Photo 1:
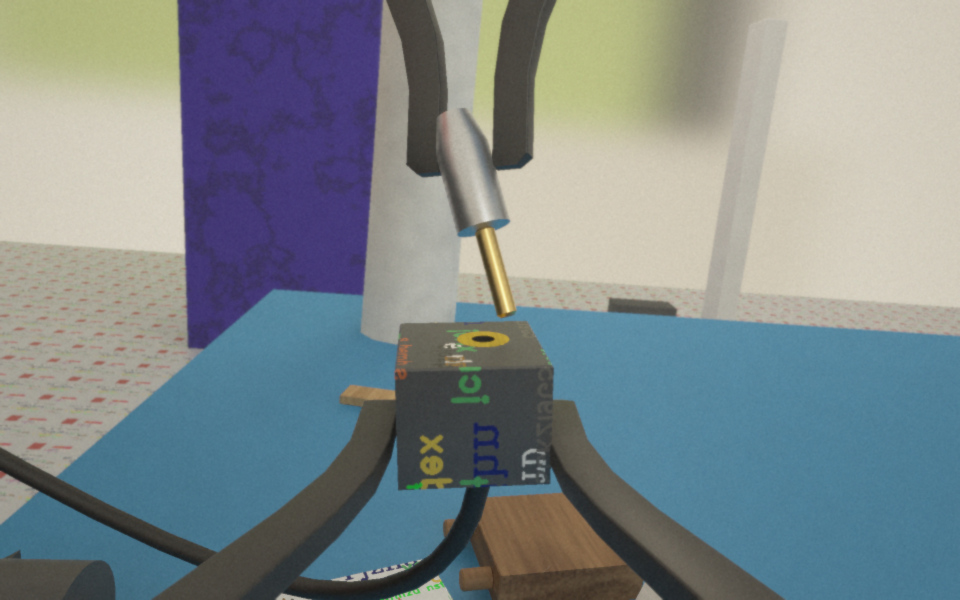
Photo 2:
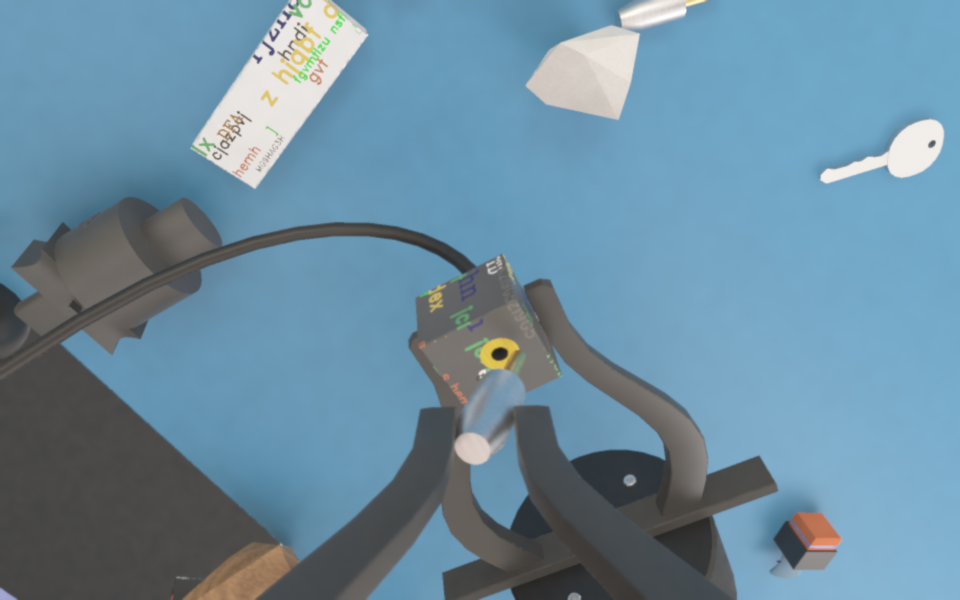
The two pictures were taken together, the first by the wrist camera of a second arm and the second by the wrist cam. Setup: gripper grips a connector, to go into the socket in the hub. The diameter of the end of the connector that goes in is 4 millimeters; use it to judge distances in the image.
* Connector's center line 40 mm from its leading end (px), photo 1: x=455, y=124
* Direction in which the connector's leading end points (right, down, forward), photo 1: [0.26, 0.96, -0.11]
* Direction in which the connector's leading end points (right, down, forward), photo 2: [0.27, -0.35, 0.90]
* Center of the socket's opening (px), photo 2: x=499, y=353
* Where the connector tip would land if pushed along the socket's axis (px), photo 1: x=507, y=338
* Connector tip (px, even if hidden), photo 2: x=518, y=356
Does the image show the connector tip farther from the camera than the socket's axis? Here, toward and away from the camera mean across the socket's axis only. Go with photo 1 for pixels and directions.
Yes
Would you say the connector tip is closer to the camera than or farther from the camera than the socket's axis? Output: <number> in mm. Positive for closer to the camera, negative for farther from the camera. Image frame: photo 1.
-0.8
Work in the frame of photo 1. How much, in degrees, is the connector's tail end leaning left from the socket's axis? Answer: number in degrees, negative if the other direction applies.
+16
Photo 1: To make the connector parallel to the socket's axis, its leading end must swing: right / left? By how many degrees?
Left, 16 degrees
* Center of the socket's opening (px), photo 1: x=483, y=339
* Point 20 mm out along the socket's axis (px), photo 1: x=483, y=236
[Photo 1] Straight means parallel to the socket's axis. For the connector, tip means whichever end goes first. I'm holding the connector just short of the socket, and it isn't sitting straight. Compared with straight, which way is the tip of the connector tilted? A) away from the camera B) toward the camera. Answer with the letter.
B
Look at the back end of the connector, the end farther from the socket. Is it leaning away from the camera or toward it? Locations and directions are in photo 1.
Away
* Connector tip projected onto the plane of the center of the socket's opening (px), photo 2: x=516, y=345
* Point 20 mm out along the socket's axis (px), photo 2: x=511, y=408
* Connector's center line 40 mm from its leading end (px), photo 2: x=475, y=443
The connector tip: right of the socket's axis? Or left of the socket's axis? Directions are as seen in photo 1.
Right
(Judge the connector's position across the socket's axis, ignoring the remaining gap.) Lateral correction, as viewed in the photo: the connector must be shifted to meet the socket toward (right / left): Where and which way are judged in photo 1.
Left
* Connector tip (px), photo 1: x=507, y=316
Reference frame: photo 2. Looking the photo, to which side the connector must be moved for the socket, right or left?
Left
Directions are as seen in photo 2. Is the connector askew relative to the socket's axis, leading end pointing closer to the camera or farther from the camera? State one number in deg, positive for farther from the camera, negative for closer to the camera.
+18
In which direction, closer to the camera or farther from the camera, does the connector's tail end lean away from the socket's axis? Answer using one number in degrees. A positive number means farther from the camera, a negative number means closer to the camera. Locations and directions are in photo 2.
-18
